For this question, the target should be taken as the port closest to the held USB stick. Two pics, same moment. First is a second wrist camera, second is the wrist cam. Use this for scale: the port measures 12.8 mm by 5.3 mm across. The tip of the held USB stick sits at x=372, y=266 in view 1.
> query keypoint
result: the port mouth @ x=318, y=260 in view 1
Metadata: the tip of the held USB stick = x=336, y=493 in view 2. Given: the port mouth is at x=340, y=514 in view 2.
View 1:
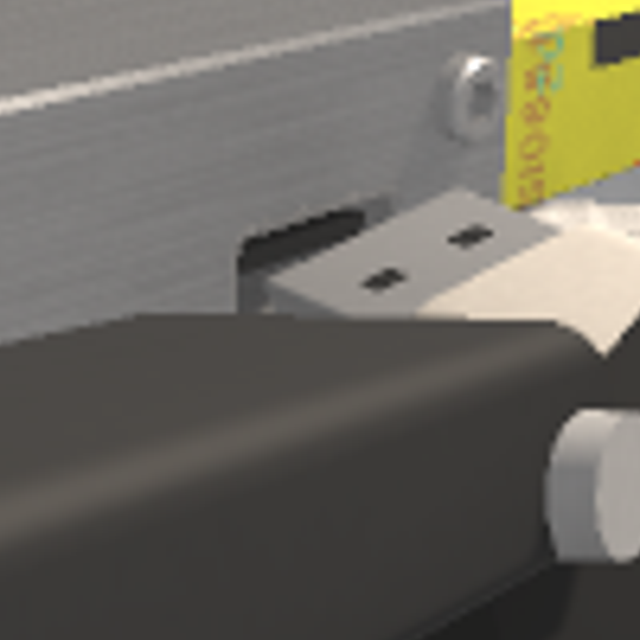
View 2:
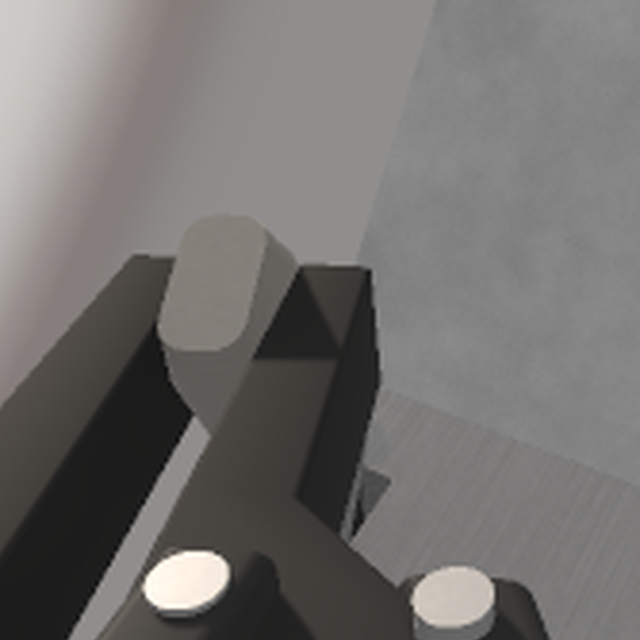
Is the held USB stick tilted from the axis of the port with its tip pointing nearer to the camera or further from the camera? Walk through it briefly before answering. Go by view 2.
Tip at x=336, y=493
30 mm back along its center line: x=263, y=367
If it were straight, that would be at x=329, y=276
The difference has a component of 72.0 px nearer to the camera
At about 8.32 px/mm, that's 72.0 / 8.32 = 8.7 mm
Its back end leans asin(8.7 / 30) = 17° that way, so its tip points further from the camera
Answer: further
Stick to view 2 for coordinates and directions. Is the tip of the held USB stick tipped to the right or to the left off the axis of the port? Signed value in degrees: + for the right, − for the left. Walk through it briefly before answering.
Tip at x=336, y=493
30 mm back along its center line: x=263, y=367
If it were straight, that would be at x=329, y=276
The difference has a component of 67.4 px to the left
At about 12.07 px/mm, that's 67.4 / 12.07 = 5.6 mm
Its back end leans asin(5.6 / 30) = 11° that way, so its tip points to the right
Answer: 11
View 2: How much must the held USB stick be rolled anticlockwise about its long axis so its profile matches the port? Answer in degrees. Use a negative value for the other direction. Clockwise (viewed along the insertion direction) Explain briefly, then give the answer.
Across its tip, its midline runs from x=314, y=491 to x=358, y=494
Matched to the port, that would run from x=317, y=485 to x=356, y=501
So it's rolled about 18° anticlockwise
Answer: -18
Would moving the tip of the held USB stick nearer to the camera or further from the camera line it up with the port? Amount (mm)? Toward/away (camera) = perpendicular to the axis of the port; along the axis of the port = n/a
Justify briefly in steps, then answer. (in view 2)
View 2: tip at x=336, y=493, port at x=340, y=514
View 1: tip at x=372, y=266, port at x=318, y=260
Let g be the gap along the axis, d the offset away from view 2's camera, and s the offset to the right in view 2
s ≈ -0.3 mm
In view 2 it looks 2.2 mm out along the axis: 0.61 g + 0.79 d = 2.2
In view 1 it looks -0.3 mm across the axis (down is positive): -0.81 d + 0.59 s = -0.3
Solving: g = 3.4 mm, d = 0.2 mm
Answer: nearer, 0.2 mm
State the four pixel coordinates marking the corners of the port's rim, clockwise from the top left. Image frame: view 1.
x=237, y=240, x=395, y=191, x=391, y=277, x=235, y=335
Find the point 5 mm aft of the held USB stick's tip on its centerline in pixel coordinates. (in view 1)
x=429, y=290
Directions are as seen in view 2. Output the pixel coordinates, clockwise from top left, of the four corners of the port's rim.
x=350, y=461, x=394, y=479, x=329, y=572, x=283, y=552
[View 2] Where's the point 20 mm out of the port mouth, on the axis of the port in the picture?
x=336, y=380
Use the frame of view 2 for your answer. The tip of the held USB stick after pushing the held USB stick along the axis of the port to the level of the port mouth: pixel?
x=337, y=513
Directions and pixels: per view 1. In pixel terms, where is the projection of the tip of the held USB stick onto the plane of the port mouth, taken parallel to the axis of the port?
x=318, y=254
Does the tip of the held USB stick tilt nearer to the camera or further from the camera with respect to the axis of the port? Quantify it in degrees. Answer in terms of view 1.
further, 19°
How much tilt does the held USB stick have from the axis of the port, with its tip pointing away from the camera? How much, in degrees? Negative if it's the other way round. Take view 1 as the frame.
19
